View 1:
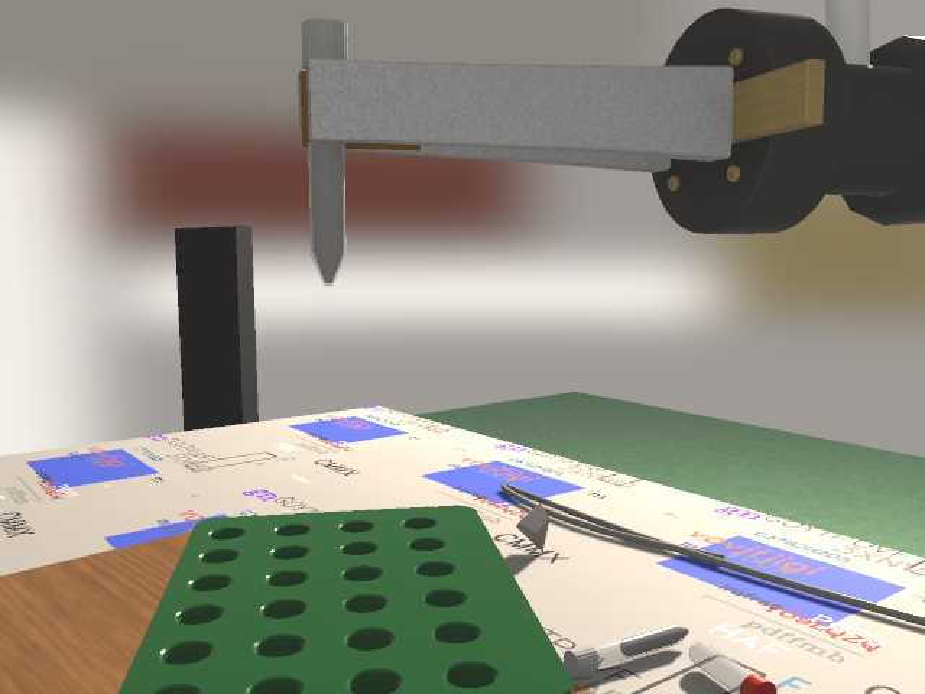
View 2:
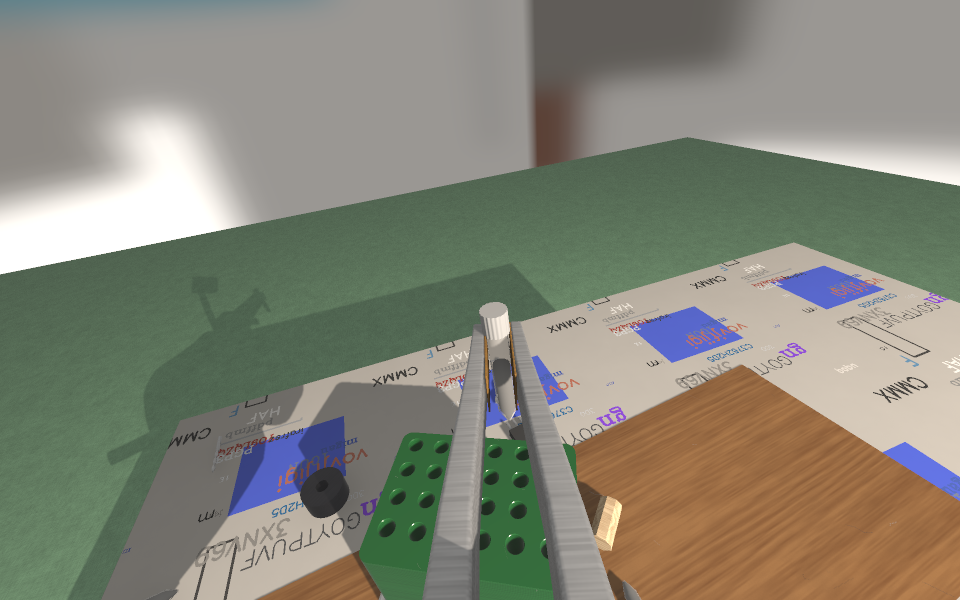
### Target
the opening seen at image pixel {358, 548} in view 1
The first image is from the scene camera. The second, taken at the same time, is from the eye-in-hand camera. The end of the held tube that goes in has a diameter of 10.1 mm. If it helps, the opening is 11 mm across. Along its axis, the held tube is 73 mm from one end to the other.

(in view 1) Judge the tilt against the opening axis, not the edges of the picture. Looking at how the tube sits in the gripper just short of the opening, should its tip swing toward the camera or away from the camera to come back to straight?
Its tip should swing 2.0° toward the camera.
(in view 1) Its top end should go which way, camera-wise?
Away from the camera.
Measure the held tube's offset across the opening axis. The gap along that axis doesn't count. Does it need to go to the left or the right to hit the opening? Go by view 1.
right
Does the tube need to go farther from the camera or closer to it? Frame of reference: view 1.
Farther from the camera, by 1.4 mm.
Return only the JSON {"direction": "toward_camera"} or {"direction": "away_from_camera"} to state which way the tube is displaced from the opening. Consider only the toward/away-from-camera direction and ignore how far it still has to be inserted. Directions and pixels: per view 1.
{"direction": "toward_camera"}
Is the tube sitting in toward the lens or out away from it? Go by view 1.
in
